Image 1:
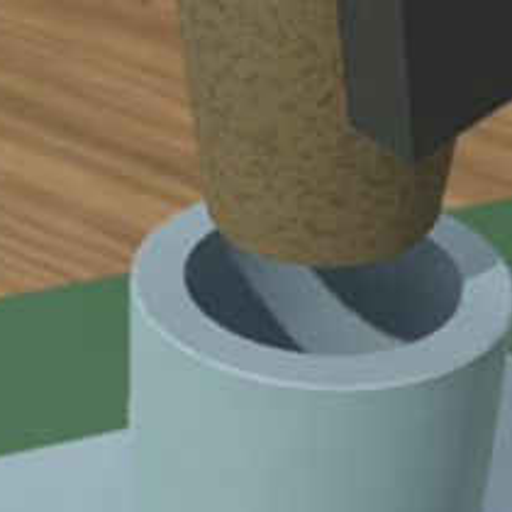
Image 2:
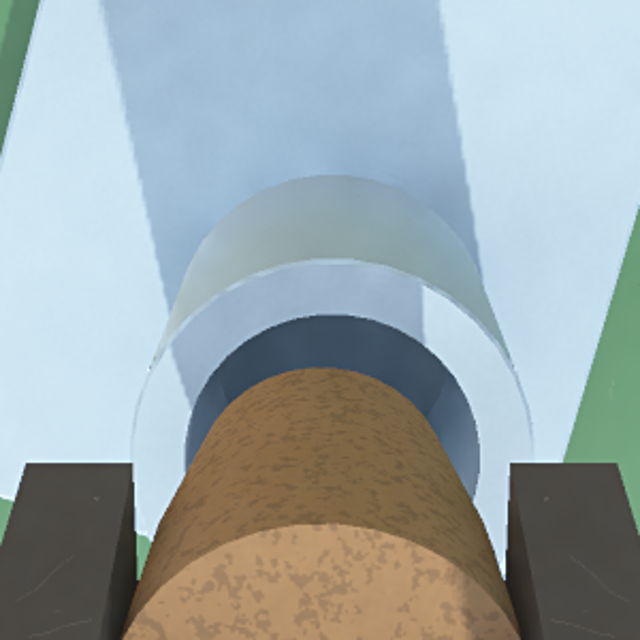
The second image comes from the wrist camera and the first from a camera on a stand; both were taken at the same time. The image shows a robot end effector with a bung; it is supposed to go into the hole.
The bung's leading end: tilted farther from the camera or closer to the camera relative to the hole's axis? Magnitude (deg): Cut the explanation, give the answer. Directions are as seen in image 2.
closer, 3°

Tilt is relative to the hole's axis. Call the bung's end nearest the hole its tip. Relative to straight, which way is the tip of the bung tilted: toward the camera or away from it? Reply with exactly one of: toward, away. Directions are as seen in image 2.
toward
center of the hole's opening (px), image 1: (323, 277)
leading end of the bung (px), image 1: (323, 200)
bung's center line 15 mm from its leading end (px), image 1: (328, 59)
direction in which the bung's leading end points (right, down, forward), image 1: [0.01, 0.70, 0.71]
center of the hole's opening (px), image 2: (332, 458)
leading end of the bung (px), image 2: (321, 489)
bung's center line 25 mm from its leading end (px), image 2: (321, 624)
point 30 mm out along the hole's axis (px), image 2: (332, 588)
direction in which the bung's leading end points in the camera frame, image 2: [0.00, -0.17, 0.99]
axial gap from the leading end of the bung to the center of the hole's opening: 8 mm
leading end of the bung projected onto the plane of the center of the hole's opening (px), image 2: (322, 458)
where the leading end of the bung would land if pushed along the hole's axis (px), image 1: (317, 273)
